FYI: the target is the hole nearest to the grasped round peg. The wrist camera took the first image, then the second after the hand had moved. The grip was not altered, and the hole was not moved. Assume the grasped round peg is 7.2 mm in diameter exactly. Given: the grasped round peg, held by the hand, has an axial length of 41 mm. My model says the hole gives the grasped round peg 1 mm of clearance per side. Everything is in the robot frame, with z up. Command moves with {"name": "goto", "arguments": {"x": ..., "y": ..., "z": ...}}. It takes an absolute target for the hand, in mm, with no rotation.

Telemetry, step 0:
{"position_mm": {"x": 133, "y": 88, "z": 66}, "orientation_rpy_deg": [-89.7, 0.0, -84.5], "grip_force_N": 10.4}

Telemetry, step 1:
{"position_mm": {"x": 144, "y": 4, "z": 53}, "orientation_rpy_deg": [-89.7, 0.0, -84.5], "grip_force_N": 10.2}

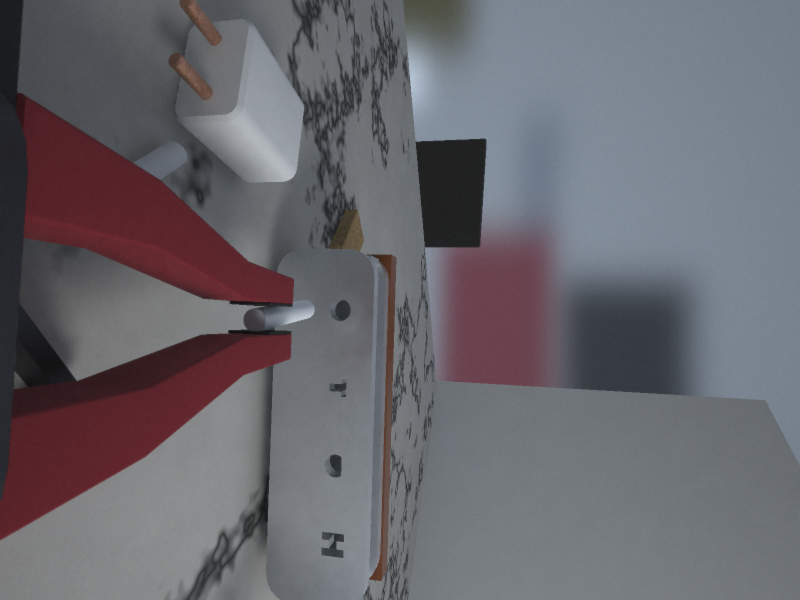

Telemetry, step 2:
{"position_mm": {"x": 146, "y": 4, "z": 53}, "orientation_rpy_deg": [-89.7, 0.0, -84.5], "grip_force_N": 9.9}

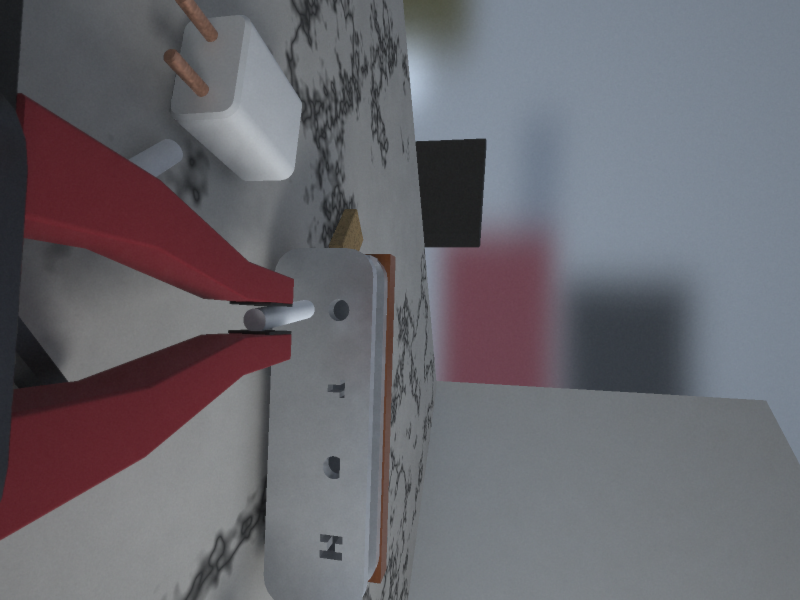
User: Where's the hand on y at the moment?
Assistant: 4
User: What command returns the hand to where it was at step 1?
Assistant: {"name": "goto", "arguments": {"x": 144, "y": 4, "z": 53}}
